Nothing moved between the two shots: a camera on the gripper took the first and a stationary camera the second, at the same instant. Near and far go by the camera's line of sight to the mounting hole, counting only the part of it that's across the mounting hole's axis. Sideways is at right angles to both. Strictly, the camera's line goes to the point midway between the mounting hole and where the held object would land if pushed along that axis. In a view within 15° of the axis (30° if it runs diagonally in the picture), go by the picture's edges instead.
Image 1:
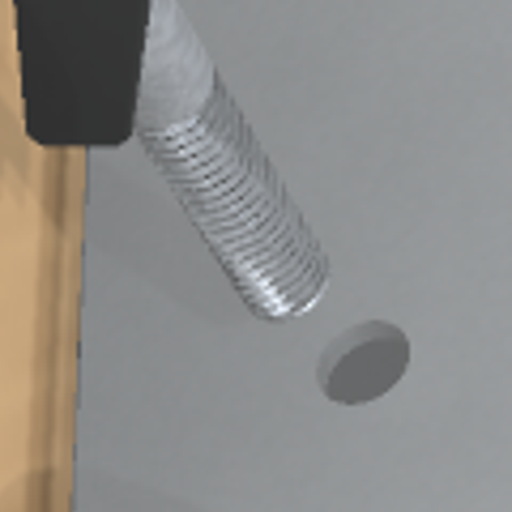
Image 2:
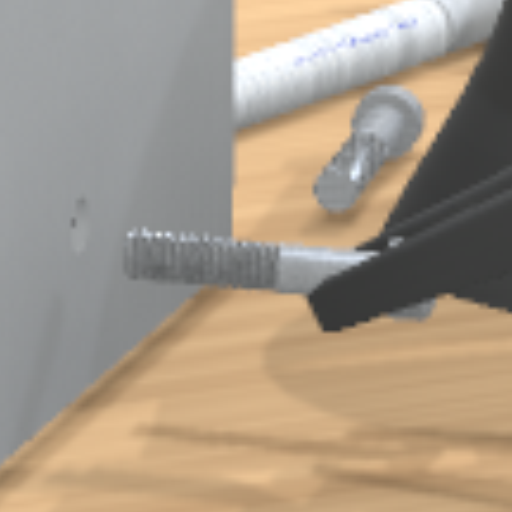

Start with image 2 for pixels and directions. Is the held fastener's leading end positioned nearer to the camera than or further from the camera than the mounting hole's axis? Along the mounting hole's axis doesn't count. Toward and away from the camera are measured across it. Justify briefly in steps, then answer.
Image 2: tip at (131, 254), mounting hole at (80, 225)
Image 1: tip at (289, 286), mounting hole at (362, 362)
Let g be the gap along the axis, d the offset away from image 2's camera, and s the offset downward in image 2
s ≈ 2.4 mm
In image 2 it looks 5.3 mm out along the axis: 0.95 g + 0.32 d = 5.3
In image 1 it looks 5.5 mm out along the axis: 0.65 g - 0.58 d + 0.49 s = 5.5
Solving: g = 5.9 mm, d = -0.9 mm
So: nearer
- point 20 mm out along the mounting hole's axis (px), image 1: (221, 126)
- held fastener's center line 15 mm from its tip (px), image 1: (175, 102)
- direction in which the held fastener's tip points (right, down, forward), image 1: [0.45, 0.43, 0.78]
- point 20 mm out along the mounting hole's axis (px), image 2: (271, 242)
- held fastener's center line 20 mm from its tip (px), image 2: (324, 272)
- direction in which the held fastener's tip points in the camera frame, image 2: [-0.94, -0.13, 0.31]
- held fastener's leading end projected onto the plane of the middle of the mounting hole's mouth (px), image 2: (74, 249)
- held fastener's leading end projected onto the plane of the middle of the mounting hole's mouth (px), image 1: (327, 348)
